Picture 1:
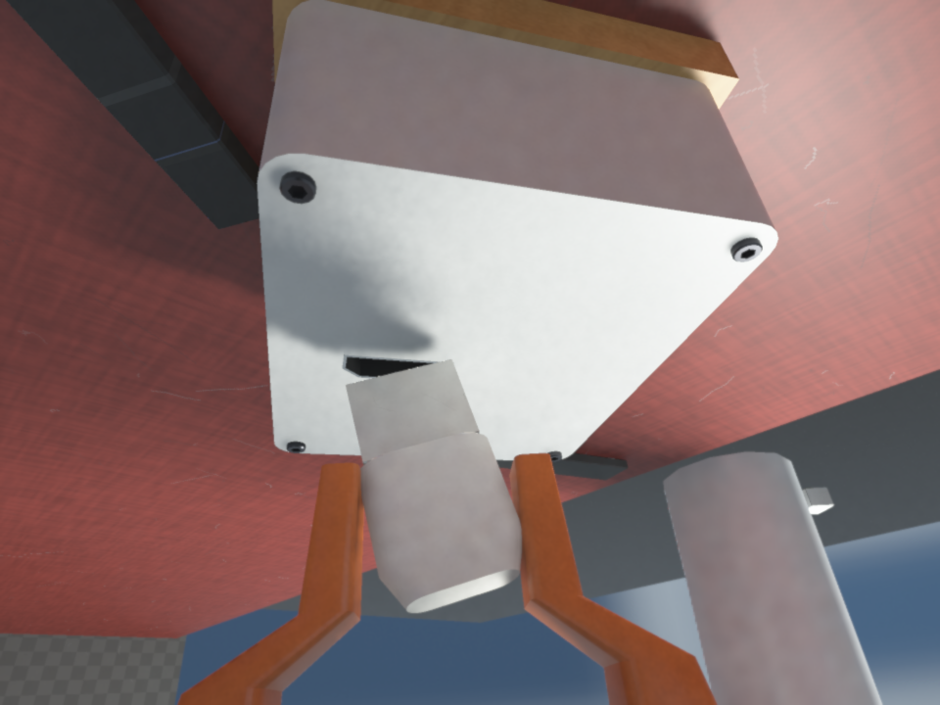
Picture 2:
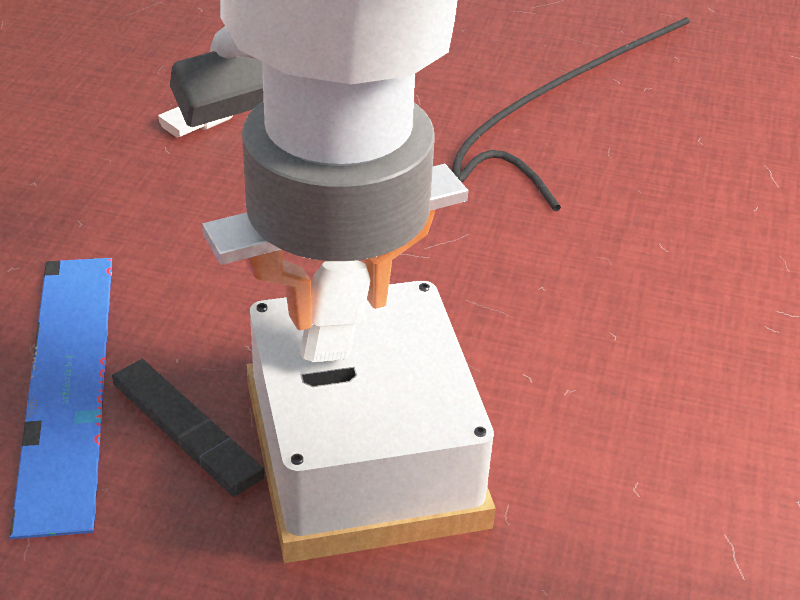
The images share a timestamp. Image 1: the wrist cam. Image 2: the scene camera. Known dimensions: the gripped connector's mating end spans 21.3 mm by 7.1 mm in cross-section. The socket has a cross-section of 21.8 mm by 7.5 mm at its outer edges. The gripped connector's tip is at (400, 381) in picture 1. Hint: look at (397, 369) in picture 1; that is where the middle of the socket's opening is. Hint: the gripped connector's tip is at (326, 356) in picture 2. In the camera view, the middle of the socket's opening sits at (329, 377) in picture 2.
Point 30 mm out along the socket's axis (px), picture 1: (397, 507)
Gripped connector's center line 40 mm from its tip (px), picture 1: (459, 575)
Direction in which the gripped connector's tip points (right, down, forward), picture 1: [-0.30, -0.74, 0.60]
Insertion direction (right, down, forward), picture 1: [-0.07, -0.84, 0.53]
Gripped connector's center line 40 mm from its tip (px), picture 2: (343, 271)
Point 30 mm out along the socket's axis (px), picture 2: (329, 322)
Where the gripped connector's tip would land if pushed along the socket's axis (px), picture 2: (326, 367)
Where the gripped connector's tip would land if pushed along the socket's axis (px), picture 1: (400, 354)
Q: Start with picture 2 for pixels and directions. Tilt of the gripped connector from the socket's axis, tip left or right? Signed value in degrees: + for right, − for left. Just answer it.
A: -9.8
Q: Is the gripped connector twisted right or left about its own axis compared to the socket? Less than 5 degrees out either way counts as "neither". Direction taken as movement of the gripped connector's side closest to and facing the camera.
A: Right
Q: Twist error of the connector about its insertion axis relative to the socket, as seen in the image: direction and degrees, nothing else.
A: counterclockwise 12.3°
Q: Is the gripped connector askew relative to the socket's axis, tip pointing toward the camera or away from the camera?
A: Toward
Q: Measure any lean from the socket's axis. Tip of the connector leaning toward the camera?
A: Yes
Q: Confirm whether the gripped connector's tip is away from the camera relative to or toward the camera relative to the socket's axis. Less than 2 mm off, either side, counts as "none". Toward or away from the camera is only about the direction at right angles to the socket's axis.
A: Away
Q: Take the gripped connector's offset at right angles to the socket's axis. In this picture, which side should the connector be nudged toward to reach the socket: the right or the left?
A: It should be nudged toward the right.
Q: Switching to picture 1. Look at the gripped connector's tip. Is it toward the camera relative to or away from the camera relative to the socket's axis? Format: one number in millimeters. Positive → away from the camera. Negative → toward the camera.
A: -6.0
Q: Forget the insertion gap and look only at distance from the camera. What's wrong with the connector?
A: Too close to the camera.
